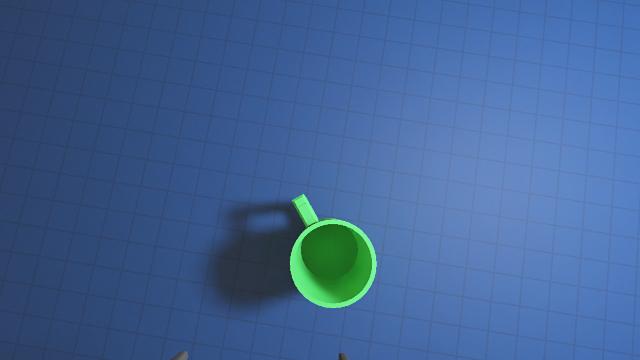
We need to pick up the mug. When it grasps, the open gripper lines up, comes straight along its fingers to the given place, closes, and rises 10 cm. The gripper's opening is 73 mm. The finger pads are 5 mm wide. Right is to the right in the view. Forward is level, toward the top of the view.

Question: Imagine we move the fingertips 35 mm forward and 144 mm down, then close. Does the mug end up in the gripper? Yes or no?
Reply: Yes

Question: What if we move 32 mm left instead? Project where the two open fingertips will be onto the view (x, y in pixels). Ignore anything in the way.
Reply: (122, 354) and (273, 356)

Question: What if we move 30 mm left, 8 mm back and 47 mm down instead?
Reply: (170, 335) and (286, 336)

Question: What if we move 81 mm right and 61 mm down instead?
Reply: (345, 313) and (452, 315)
